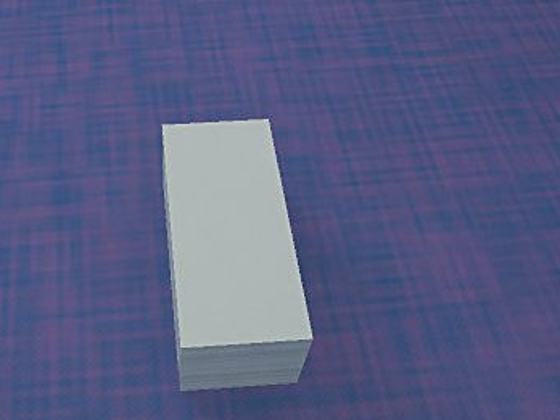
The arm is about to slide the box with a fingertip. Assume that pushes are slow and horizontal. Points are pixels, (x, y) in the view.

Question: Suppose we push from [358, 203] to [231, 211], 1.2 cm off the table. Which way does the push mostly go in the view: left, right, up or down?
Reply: left

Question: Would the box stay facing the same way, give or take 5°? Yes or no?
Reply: No
